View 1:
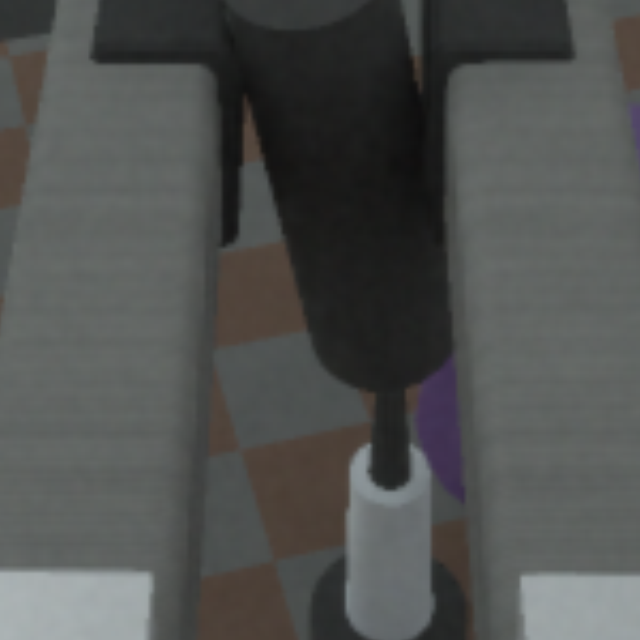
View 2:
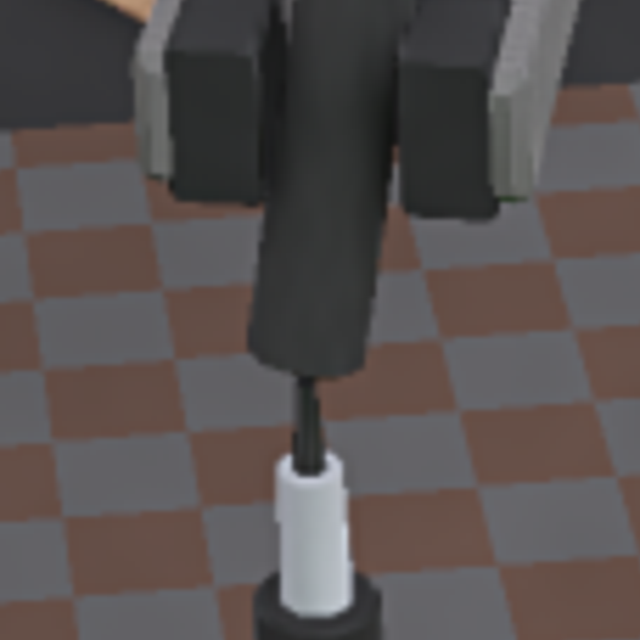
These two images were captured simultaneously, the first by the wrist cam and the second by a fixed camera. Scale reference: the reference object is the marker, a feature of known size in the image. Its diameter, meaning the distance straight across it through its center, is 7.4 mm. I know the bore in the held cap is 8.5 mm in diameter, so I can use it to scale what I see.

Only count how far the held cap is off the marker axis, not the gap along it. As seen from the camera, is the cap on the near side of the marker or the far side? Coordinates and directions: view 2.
near
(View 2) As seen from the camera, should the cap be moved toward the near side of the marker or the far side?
far
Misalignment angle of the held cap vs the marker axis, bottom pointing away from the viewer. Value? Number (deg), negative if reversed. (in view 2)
-9.6
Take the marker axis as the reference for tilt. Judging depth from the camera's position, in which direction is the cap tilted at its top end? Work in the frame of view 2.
Away from the camera's position
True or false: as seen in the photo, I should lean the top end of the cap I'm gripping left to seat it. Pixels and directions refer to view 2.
True
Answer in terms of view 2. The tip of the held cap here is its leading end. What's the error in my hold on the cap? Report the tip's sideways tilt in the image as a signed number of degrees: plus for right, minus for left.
-10.2°
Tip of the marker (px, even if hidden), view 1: (390, 377)
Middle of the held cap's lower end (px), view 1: (386, 324)
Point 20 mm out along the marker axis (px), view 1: (392, 181)
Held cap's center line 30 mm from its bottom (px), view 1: (330, 79)
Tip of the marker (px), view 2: (305, 381)
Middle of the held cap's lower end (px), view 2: (305, 354)
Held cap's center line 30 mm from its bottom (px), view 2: (344, 80)
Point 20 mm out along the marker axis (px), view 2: (297, 213)
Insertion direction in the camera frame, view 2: [0.09, 0.93, 0.37]
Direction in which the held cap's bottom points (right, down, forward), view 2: [-0.10, 0.97, 0.22]
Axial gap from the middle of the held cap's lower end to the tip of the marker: 4 mm
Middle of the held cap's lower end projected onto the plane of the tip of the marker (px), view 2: (306, 389)
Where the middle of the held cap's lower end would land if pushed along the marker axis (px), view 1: (385, 363)
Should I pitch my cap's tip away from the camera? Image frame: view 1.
No.
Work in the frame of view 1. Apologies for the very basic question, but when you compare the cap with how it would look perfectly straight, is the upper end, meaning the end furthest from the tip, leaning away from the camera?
No
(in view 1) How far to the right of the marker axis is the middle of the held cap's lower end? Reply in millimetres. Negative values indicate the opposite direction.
0
